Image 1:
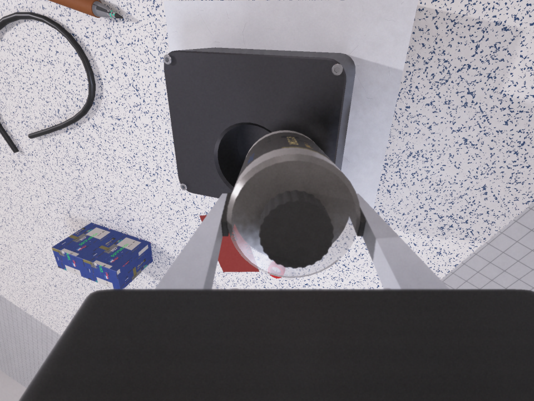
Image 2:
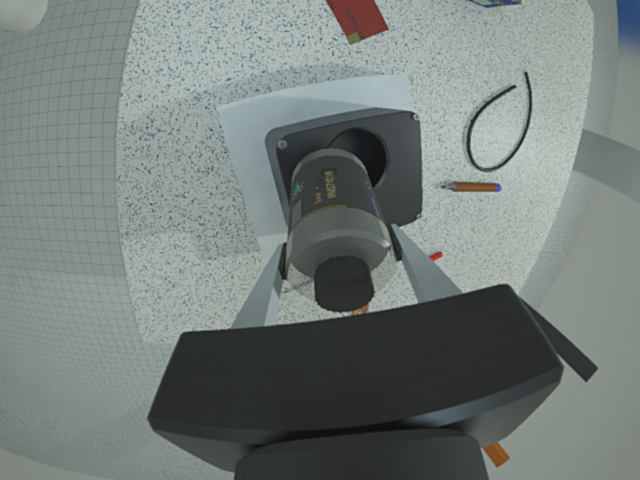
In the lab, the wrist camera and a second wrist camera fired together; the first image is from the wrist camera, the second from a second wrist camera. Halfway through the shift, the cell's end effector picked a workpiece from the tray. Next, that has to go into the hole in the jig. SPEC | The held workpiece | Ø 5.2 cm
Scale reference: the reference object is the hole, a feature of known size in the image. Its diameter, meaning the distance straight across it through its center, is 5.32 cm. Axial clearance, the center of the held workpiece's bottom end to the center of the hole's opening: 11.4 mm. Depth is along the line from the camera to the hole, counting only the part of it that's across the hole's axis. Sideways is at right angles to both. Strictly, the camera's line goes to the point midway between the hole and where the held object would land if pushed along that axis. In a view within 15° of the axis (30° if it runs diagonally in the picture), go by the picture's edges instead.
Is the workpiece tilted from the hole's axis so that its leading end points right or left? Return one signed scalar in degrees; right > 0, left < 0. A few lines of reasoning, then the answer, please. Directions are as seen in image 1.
Leading end at (284, 171)
50 mm back along its center line: (288, 195)
If it were straight, that would be at (255, 208)
The difference has a component of 31.8 px right
At about 1.94 px/mm, that's 31.8 / 1.94 = 16.4 mm
Its back end leans asin(16.4 / 50) = 19° that way, so its leading end points left
=> -19
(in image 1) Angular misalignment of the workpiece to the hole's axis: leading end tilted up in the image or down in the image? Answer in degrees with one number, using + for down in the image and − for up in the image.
10
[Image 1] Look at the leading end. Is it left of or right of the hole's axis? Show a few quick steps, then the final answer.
Leading end at (284, 171), hole at (250, 163)
Gap along the axis ≈ 11.4 mm
Pushed straight in, it lands at (289, 165)
Its miss has a component of 39.3 px right
Scale that way ≈ 1.39 px/mm
Offset = 39.3 / 1.39 = 28.3 mm
=> Right
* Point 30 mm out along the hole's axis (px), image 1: (231, 180)
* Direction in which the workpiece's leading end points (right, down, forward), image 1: [0.00, -0.32, 0.95]
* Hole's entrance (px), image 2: (358, 164)
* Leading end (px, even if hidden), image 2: (329, 181)
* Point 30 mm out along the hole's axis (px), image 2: (378, 174)
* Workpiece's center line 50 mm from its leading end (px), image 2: (336, 228)
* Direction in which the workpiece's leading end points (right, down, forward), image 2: [-0.04, -0.68, 0.74]
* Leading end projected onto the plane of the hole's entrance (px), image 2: (324, 177)
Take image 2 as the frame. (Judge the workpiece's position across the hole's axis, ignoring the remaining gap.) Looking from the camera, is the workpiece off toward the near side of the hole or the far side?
Near side
